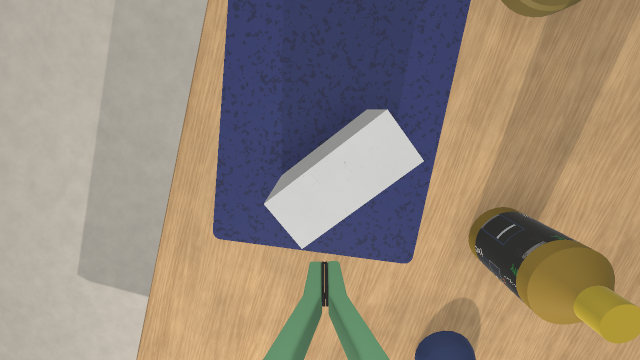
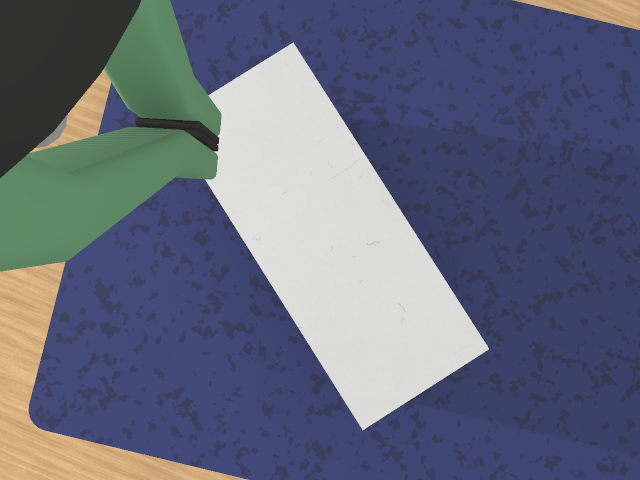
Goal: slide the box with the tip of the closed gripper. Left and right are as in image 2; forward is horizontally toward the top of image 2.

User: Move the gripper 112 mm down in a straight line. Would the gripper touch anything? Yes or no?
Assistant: Yes
